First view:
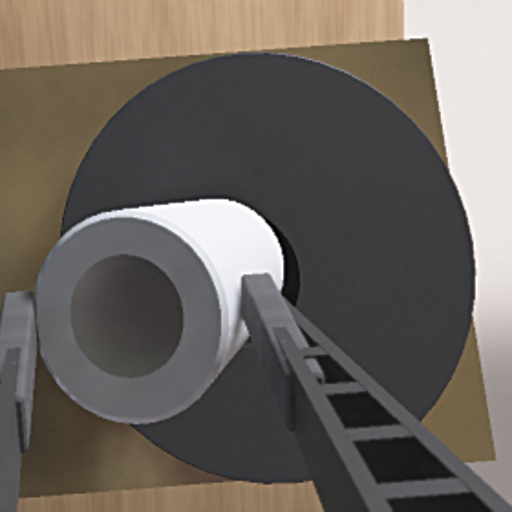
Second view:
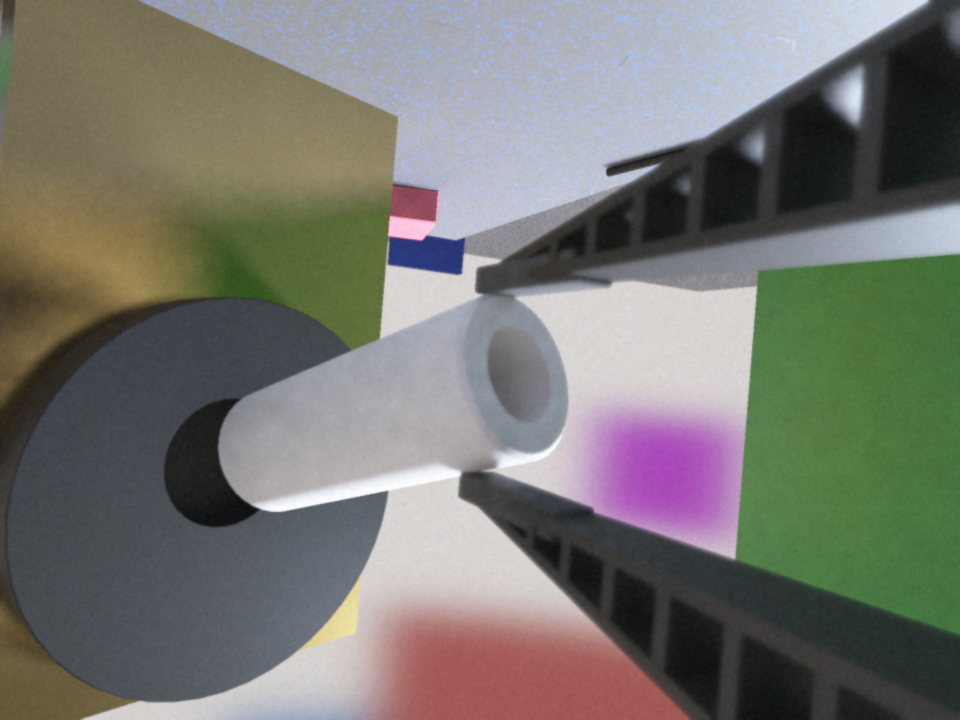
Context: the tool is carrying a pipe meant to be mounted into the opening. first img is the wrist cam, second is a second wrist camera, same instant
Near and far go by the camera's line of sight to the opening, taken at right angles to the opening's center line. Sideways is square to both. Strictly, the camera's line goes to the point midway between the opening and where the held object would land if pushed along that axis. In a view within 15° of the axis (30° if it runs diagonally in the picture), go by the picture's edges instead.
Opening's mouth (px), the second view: (229, 462)
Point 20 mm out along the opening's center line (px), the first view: (245, 283)
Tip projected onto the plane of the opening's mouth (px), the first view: (209, 261)
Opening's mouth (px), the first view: (233, 277)
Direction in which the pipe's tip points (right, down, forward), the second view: [-0.73, 0.25, 0.63]
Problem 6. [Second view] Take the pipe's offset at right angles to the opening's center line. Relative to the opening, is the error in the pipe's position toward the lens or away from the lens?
Away from the lens
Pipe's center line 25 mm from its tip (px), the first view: (199, 275)
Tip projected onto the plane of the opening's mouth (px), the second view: (246, 441)
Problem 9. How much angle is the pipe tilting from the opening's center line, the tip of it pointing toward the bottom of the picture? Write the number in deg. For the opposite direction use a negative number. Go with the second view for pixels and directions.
+17.0
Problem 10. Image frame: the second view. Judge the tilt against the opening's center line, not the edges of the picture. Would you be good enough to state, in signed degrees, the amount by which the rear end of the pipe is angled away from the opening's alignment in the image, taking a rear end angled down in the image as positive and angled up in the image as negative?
-17.0°
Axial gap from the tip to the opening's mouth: 16.8 mm
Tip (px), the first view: (217, 265)
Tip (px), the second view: (276, 449)
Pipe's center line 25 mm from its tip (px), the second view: (328, 433)
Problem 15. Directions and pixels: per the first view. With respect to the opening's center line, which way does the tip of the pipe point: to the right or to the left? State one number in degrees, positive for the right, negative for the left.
+17.8
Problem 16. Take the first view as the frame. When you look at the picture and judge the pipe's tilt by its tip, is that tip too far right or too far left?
The tip is too far right.
